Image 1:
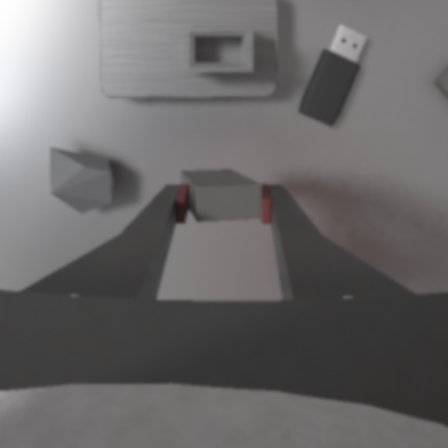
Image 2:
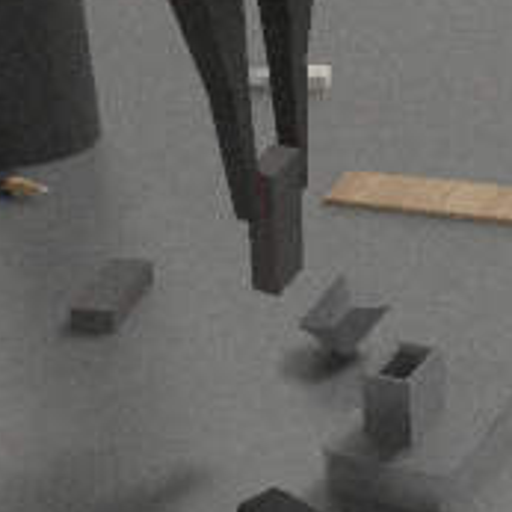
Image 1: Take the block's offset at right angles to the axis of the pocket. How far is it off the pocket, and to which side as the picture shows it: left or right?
5.0 mm to the left
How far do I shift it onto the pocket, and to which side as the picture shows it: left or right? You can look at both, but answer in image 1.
5.0 mm to the right
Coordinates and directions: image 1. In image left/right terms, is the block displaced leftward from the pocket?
Yes
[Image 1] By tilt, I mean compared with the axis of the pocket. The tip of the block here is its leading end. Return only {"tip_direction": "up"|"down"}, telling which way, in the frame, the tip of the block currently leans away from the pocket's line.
{"tip_direction": "down"}
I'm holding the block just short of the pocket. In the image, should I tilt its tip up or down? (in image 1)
Up
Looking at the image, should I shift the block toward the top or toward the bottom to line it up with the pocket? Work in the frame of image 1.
Shift it toward the top of the image.
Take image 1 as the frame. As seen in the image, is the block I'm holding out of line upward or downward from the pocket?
downward
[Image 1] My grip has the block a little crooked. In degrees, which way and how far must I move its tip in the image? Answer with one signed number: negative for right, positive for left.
-8°
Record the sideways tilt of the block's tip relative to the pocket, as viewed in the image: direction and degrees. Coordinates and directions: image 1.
Left, 8°
